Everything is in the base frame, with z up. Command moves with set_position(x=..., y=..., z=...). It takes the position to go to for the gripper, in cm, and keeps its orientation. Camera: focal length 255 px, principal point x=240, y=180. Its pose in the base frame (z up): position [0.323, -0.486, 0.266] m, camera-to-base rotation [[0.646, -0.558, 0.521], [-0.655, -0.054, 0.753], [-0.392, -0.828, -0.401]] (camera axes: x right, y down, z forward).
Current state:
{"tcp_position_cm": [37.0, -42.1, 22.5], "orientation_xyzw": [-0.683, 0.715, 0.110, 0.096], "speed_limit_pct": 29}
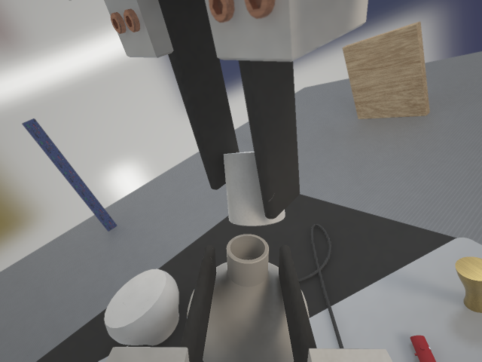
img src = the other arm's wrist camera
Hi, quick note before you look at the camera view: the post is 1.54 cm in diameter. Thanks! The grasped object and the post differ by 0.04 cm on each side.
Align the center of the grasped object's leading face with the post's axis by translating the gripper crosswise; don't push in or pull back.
set_position(x=36.6, y=-42.1, z=22.6)
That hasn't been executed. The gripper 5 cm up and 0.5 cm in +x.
set_position(x=37.5, y=-42.1, z=27.5)
